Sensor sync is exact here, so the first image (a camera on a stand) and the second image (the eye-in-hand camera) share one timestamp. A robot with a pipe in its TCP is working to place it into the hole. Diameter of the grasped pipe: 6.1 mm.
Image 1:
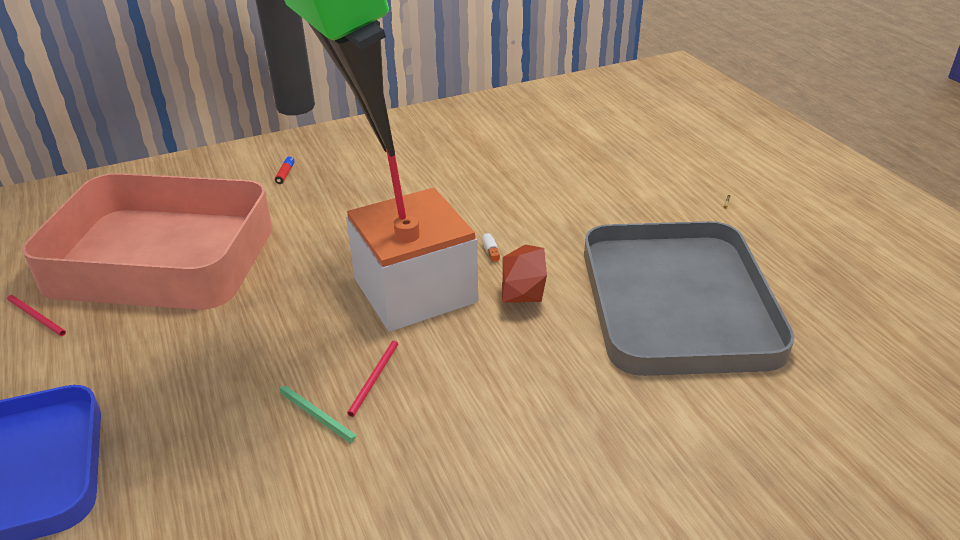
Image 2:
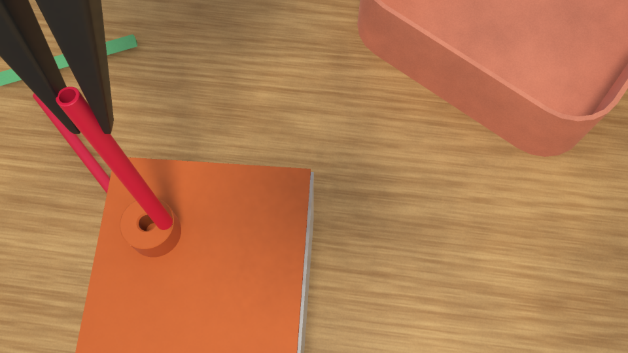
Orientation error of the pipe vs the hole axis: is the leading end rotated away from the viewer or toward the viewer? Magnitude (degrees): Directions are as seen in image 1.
Away, 7°

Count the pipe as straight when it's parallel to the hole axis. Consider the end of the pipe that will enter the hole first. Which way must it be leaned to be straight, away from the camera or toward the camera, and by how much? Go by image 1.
Toward the camera, 7°

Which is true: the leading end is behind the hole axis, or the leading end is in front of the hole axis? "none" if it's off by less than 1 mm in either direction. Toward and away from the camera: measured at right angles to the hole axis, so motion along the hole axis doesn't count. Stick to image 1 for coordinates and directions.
Behind

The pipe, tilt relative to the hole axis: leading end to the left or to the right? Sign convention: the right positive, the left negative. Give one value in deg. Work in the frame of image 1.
4

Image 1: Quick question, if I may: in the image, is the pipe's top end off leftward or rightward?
It is off 4° leftward.

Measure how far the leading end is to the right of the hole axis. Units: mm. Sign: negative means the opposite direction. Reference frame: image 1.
-2.7

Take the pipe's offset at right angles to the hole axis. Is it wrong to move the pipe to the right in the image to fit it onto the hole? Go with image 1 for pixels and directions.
No

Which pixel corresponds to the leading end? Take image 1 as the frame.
(402, 217)

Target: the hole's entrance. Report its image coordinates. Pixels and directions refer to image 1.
(406, 221)

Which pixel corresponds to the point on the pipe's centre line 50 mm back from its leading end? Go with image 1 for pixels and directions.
(393, 168)

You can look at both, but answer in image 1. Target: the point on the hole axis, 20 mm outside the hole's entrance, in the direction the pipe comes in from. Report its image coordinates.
(404, 200)

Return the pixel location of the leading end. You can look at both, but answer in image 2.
(164, 222)

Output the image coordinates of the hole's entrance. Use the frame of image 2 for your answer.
(146, 222)

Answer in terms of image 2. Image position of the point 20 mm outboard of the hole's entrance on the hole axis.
(131, 206)

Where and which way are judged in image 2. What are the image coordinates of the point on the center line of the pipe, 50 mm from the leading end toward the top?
(115, 157)

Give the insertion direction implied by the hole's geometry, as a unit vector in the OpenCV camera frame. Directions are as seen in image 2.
[0.00, 0.35, 0.94]

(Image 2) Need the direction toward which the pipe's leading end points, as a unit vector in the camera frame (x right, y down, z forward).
[0.08, 0.46, 0.89]

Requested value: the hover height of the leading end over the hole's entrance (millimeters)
0.6 mm

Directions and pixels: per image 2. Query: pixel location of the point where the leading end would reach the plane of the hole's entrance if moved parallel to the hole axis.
(165, 222)

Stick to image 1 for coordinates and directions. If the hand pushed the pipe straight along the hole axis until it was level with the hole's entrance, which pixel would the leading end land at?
(402, 217)
